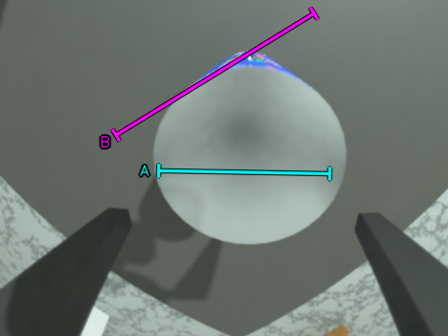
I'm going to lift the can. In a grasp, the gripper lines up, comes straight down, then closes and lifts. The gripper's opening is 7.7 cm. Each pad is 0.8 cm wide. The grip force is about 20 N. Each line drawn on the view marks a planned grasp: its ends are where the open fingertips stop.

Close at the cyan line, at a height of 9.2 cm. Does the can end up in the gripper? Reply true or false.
false
